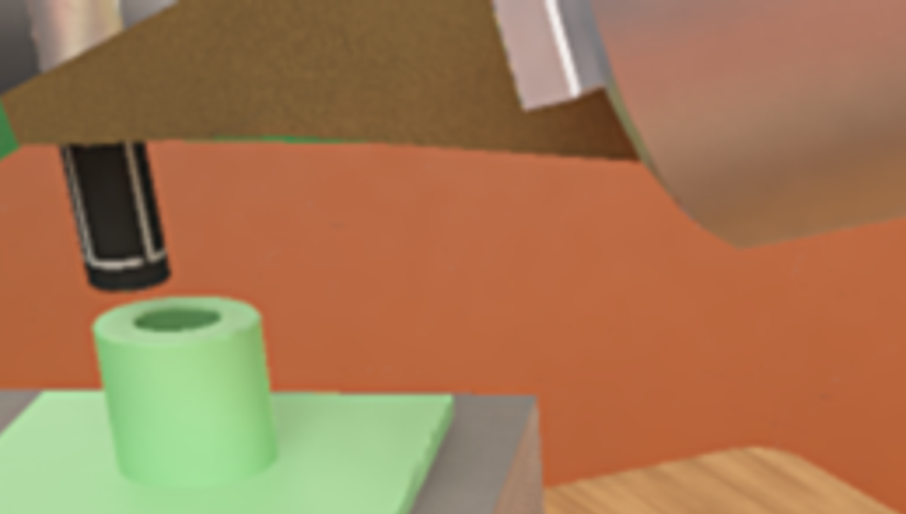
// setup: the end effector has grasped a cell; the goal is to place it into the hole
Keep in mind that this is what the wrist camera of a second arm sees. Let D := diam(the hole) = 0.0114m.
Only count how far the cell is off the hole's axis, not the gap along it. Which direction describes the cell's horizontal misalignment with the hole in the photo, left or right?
Left
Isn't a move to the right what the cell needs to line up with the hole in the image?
Yes
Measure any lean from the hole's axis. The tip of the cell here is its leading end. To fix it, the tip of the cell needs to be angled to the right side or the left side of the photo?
It needs to be angled to the left side.
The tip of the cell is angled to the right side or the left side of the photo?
It is angled to the right side.
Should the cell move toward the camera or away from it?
away
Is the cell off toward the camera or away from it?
toward
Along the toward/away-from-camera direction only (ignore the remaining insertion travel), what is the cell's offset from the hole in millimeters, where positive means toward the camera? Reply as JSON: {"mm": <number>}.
{"mm": 6}
